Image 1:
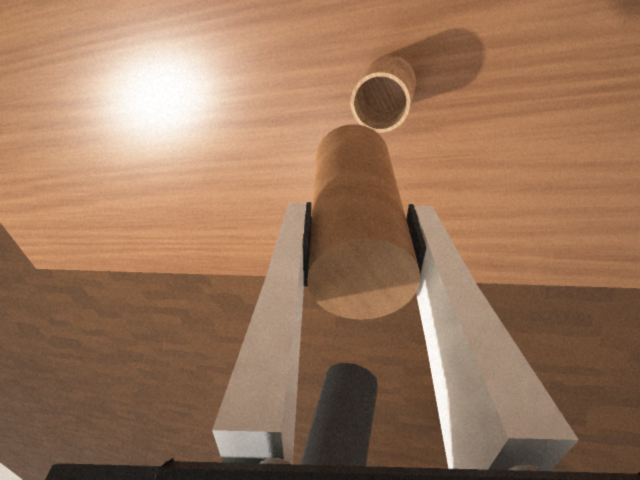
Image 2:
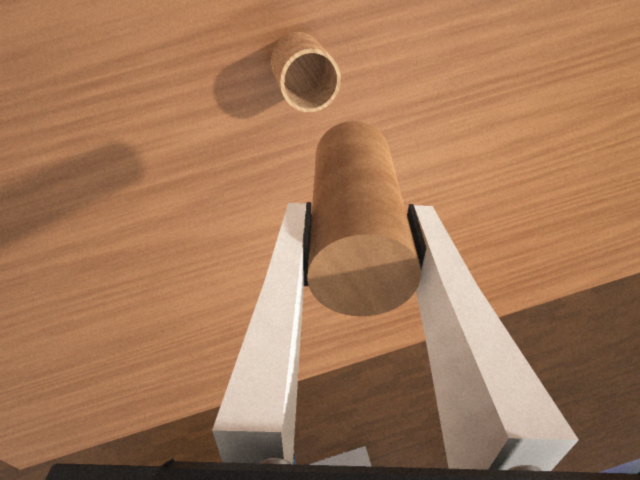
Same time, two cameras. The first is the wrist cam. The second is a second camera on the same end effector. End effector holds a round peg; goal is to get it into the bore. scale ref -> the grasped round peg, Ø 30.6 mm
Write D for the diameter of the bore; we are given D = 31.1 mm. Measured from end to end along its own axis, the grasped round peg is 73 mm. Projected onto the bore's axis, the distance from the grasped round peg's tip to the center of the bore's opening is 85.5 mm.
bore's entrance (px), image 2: (310, 82)
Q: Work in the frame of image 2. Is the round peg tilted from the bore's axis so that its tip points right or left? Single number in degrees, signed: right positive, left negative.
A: 14
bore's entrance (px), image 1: (379, 103)
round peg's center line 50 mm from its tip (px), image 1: (358, 231)
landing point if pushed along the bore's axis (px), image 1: (380, 96)
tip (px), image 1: (351, 159)
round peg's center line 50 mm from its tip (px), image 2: (358, 228)
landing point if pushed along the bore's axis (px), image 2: (310, 90)
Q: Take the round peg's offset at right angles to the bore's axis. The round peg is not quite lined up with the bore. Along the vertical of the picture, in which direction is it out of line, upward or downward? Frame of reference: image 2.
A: Downward
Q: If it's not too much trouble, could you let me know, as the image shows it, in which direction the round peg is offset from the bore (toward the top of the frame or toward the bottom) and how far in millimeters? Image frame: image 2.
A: Toward the bottom of the frame, 4.5 mm
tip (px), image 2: (352, 156)
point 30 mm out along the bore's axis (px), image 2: (322, 99)
